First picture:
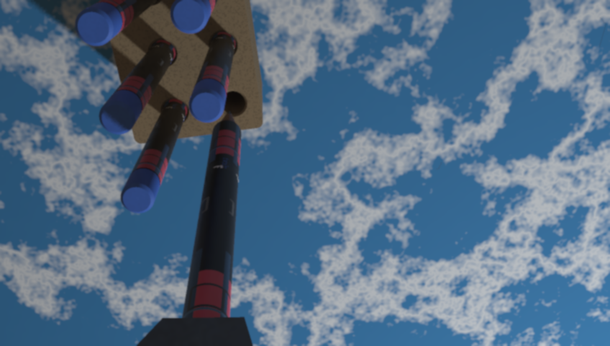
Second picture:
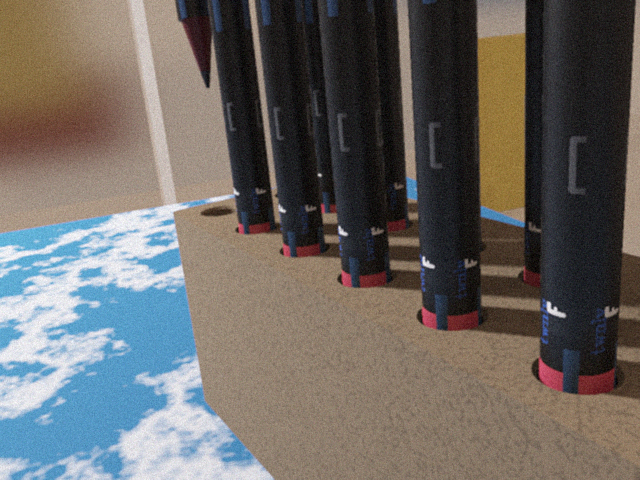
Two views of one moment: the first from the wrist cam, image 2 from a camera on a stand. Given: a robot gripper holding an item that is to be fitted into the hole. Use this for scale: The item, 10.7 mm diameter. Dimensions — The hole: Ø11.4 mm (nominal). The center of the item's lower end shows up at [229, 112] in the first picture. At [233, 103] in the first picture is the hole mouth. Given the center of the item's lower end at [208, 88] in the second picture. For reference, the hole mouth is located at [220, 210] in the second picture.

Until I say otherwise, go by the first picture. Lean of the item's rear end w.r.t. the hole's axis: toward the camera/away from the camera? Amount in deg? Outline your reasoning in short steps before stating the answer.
Leading end at [229, 112]
50 mm back along its center line: [222, 172]
If it were straight, that would be at [222, 158]
The difference has a component of 14.0 px away from the camera
At about 2.83 px/mm, that's 14.0 / 2.83 = 4.9 mm
Its rear end leans asin(4.9 / 50) = 6° that way, so its leading end points toward the camera
=> Away, 6°

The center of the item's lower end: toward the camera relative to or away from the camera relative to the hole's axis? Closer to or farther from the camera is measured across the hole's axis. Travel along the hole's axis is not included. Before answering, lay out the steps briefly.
The first picture: leading end at [229, 112], hole at [233, 103]
The second picture: leading end at [208, 88], hole at [220, 210]
Let g be the gap along the axis, d the offset away from the first picture's camera, and s the offset to the right in the first picture
s ≈ -1.1 mm
In the first picture it looks 3.8 mm out along the axis: 0.28 g + 0.96 d + 0.01 s = 3.8
In the second picture it looks 36.4 mm out along the axis: 0.97 g + 0.25 d - 0.02 s = 36.4
Solving: g = 39.4 mm, d = -7.5 mm
=> Toward

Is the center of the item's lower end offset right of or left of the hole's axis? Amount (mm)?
Left, 1.1 mm

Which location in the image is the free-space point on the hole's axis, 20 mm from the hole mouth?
[231, 116]

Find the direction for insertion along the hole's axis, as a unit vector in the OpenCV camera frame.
[-0.07, -0.39, 0.92]

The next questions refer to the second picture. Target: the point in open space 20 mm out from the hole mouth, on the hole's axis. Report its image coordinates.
[211, 150]

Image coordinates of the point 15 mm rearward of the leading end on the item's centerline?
[199, 35]

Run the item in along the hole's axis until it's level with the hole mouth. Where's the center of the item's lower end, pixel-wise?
[226, 216]

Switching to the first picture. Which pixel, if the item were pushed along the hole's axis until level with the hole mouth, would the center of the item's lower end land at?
[233, 86]

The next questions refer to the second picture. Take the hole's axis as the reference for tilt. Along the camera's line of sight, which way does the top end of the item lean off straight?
Away from the camera

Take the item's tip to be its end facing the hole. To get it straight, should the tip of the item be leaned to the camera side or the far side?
Lean it 6° to the far side.
